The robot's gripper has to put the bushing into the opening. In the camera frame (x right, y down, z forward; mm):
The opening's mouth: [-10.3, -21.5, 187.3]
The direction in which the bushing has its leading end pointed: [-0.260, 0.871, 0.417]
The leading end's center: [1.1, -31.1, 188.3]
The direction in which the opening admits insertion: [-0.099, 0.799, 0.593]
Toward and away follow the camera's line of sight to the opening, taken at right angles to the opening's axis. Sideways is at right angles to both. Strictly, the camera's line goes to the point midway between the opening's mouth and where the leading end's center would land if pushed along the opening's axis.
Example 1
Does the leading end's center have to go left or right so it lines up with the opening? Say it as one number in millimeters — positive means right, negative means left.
-10.5
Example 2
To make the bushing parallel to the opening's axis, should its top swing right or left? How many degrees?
9° left
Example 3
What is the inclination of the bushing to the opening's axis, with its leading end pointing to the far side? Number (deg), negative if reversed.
-11
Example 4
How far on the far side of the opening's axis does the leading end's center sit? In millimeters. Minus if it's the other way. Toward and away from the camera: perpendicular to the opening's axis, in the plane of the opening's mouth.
6.7
